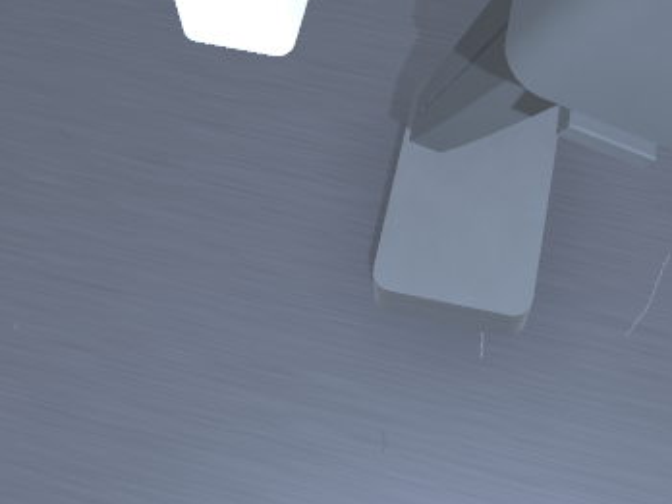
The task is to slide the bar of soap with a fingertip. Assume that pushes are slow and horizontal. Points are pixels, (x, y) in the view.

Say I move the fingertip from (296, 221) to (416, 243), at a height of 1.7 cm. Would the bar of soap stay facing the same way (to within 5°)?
No.
